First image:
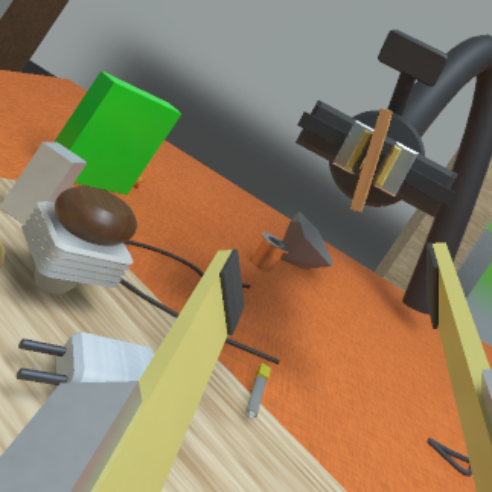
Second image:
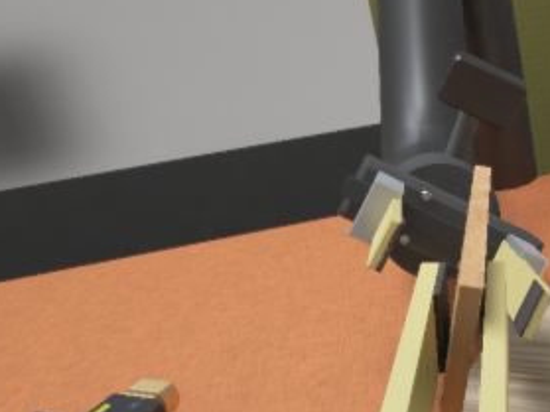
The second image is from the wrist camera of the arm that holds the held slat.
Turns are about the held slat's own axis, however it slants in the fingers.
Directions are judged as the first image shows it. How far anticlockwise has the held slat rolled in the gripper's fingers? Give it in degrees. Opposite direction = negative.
11
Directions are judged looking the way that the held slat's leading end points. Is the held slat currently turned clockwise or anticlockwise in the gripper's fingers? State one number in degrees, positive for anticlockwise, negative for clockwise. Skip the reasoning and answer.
-11
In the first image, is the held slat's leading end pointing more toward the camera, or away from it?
Toward
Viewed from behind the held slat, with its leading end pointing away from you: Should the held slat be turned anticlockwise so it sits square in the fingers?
Yes
